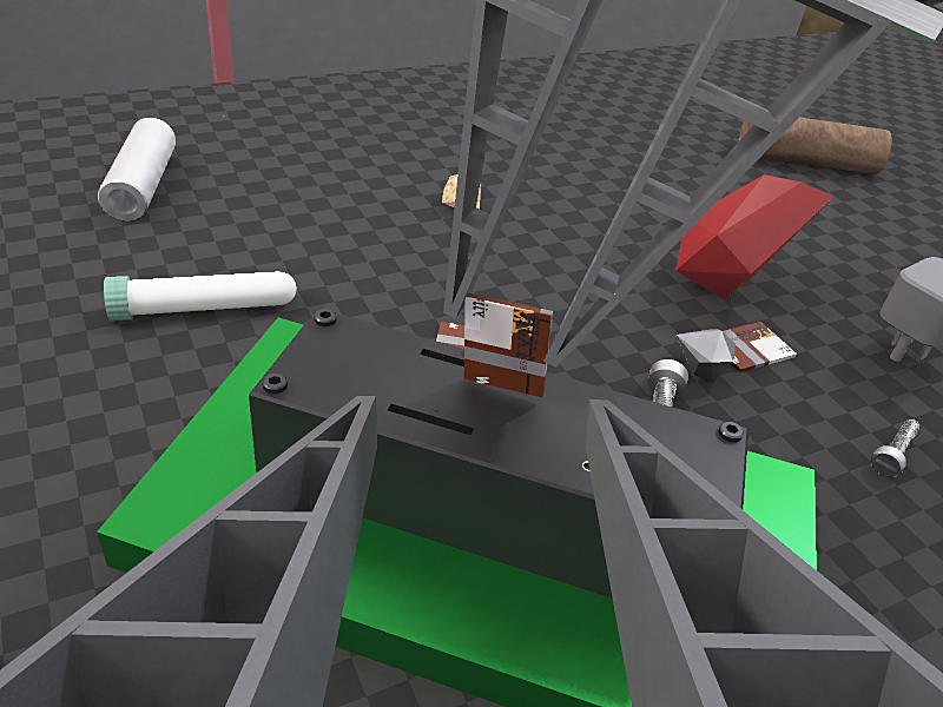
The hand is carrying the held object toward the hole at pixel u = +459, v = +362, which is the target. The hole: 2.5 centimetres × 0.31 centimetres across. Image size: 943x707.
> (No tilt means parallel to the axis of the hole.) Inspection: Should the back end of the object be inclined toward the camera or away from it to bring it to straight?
The back end should be inclined 4.0° away from the camera.

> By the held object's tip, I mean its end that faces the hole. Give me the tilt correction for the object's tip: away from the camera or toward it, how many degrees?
Toward the camera, 4.0°

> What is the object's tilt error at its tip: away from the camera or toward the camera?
The tip is off by 4.0° away from the camera.

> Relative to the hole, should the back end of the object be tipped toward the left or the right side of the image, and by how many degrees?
Toward the right side, 4.5 degrees

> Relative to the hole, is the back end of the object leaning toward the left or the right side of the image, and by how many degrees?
Toward the left side, 4.5 degrees

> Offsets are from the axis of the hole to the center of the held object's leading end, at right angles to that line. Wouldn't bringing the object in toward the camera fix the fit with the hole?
No

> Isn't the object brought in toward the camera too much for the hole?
Yes

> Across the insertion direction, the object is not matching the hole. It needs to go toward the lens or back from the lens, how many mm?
Back from the lens, 10.2 mm.

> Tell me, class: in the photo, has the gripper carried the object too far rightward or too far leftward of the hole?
It has carried it too far rightward.

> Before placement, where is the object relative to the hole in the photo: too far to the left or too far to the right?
It's too far to the right.
